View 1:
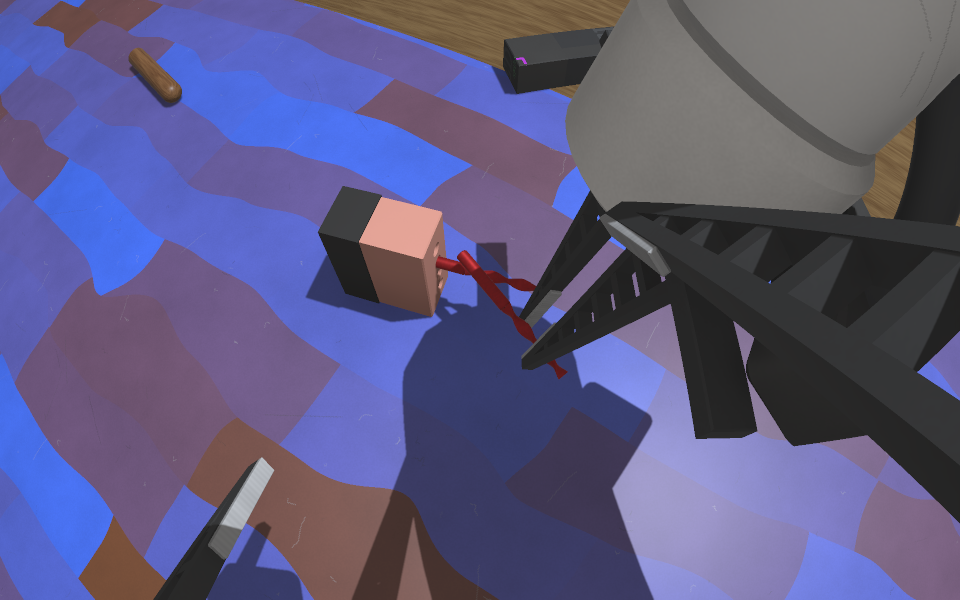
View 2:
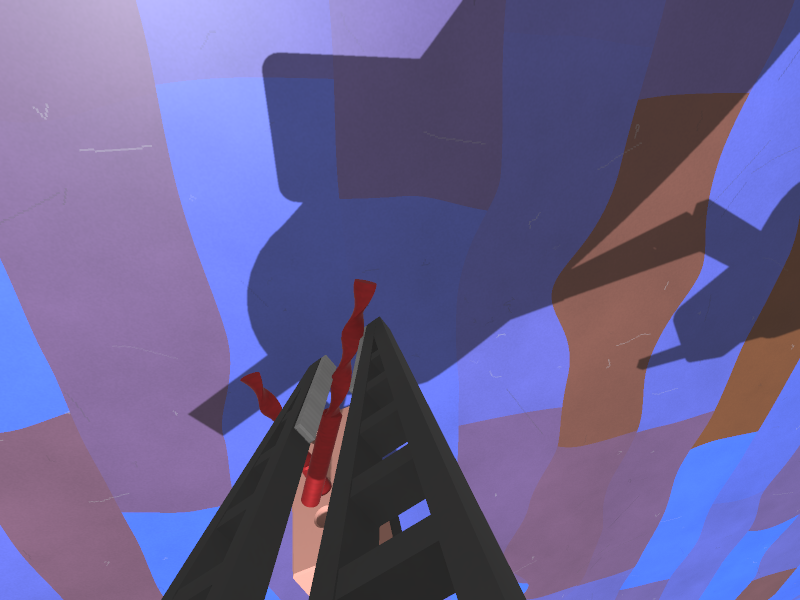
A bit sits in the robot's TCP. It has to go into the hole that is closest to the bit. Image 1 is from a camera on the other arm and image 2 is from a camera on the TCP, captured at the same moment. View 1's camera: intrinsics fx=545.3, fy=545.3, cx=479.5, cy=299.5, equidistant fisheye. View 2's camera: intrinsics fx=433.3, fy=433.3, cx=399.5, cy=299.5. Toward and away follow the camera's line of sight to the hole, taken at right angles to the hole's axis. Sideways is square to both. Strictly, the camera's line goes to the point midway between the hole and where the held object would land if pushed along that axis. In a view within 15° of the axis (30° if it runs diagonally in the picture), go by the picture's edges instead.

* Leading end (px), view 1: (461, 253)
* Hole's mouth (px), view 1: (436, 249)
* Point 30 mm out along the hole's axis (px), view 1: (505, 267)
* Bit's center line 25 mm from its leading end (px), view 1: (499, 299)
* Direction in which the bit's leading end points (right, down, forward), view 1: [-0.62, -0.75, 0.22]
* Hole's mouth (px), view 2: (324, 516)
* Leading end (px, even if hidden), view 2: (310, 501)
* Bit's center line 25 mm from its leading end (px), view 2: (329, 426)
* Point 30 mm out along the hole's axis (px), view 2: (281, 454)
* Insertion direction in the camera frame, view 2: [0.28, 0.80, 0.54]
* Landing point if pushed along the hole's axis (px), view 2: (324, 522)
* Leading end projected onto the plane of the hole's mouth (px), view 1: (436, 247)
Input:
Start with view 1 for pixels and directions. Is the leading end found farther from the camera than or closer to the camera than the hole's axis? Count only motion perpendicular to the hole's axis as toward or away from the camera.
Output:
Closer
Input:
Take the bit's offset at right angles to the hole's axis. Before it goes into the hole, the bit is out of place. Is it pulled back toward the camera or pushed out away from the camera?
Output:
Pulled back
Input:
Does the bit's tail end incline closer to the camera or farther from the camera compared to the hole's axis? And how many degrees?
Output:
11° closer
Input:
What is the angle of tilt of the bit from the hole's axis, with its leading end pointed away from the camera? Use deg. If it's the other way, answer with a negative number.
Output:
11
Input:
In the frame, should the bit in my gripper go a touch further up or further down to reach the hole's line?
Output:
down
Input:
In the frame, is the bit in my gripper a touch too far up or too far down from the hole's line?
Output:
up
